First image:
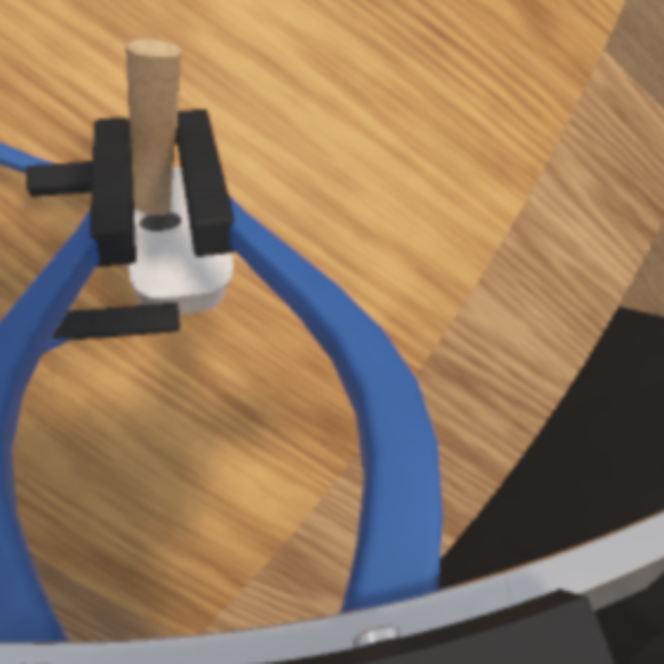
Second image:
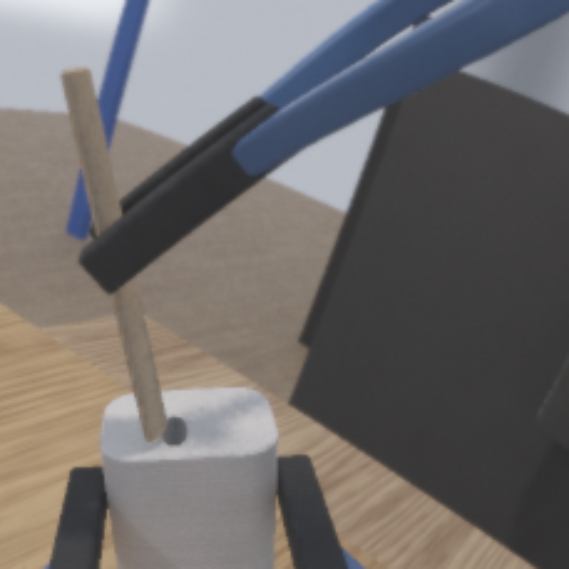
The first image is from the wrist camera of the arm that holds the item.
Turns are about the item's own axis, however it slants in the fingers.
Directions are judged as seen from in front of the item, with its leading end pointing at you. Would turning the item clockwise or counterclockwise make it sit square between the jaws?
Clockwise

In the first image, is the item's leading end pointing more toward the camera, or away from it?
Away

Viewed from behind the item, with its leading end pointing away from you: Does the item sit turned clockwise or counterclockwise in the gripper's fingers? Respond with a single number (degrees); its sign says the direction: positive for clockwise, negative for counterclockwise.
13.9
